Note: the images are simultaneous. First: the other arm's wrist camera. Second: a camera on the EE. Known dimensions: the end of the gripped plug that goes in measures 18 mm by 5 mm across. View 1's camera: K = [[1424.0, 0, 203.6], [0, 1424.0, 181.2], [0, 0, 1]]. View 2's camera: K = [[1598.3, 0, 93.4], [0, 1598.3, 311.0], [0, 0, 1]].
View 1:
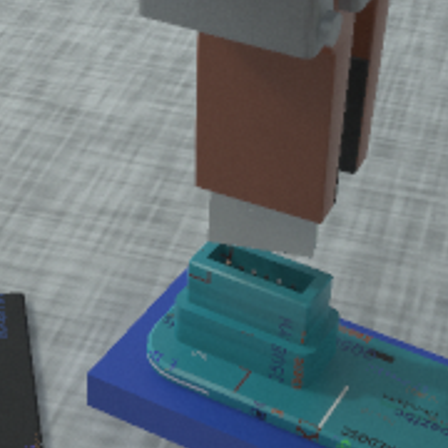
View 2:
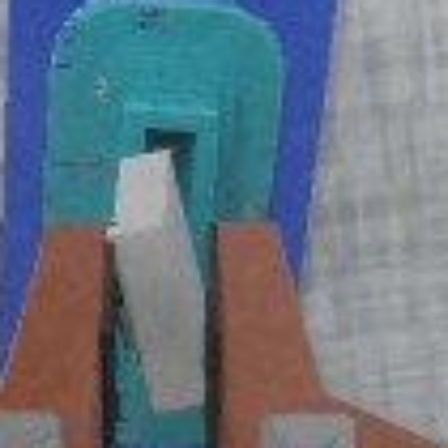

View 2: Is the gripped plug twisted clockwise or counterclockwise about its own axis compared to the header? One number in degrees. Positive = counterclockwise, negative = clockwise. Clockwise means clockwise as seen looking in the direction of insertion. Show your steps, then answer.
Across its leading end, its midline runs from (141, 235) to (187, 225)
Matched to the header, that would run from (140, 228) to (187, 232)
So it's rolled about 18° counterclockwise
So: +18
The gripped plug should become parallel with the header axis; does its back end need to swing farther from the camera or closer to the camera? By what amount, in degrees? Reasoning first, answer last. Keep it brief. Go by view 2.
If it were straight, the gripped plug would be seen about 25° from end-on
It's seen about 25° from end-on
Its back end leans 25 - 25 = 0°
So: 0°
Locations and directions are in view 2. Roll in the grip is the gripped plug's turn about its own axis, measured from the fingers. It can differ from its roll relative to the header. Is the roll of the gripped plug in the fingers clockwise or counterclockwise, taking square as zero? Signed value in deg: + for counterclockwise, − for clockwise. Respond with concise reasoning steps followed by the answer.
Across its leading end, its midline runs from (141, 235) to (187, 225)
Square in the fingers, that would run from (140, 230) to (187, 230)
So it's rolled about 13° counterclockwise
So: +13
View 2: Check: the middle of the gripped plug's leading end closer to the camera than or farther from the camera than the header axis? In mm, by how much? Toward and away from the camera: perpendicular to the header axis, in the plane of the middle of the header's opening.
0.0 mm
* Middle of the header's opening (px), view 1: (260, 267)
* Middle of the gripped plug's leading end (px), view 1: (262, 241)
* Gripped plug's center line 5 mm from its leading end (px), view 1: (264, 218)
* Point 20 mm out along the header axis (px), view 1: (268, 171)
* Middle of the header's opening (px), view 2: (164, 209)
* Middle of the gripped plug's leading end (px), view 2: (164, 230)
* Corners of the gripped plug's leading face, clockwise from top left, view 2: (121, 158), (168, 148), (205, 299), (160, 308)
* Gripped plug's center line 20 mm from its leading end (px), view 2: (159, 321)
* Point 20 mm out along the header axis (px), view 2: (164, 294)
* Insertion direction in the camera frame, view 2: [0.04, -0.47, 0.88]
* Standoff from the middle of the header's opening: 5.5 mm
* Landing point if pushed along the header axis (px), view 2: (164, 208)
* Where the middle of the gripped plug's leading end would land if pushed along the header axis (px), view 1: (260, 267)
